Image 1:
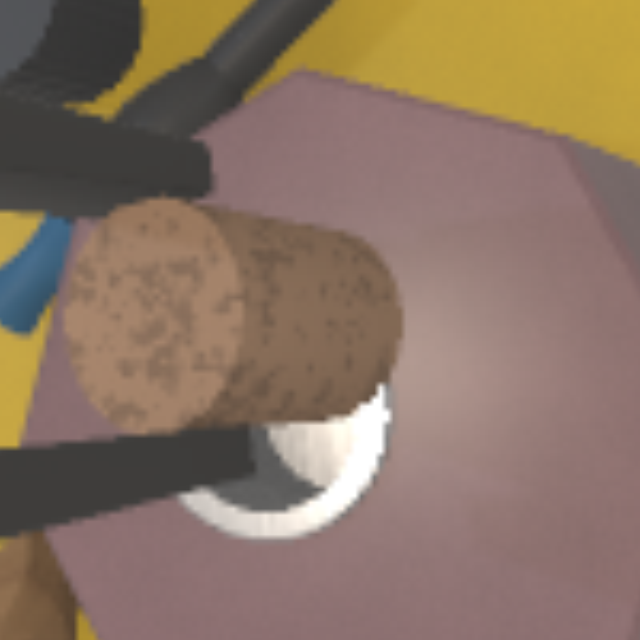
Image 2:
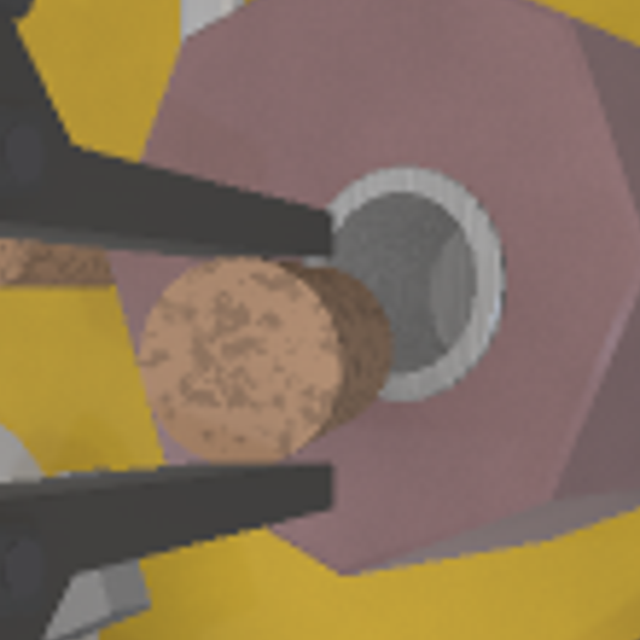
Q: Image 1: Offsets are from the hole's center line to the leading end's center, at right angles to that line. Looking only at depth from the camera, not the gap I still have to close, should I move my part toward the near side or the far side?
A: Toward the far side.

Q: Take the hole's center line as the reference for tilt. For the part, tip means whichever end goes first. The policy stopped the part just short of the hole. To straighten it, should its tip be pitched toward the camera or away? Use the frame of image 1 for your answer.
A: Its tip should be pitched away from the camera.

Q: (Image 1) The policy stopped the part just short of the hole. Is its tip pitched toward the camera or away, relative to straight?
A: Its tip is pitched toward the camera.

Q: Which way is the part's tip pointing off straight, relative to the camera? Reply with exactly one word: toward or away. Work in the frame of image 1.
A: toward

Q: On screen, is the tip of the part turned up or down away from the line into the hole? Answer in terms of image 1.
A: down

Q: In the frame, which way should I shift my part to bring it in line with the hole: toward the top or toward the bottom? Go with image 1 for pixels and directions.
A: bottom

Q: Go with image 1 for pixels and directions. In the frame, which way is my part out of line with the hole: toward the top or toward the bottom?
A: top

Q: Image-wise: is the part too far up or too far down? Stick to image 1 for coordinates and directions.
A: Too far up
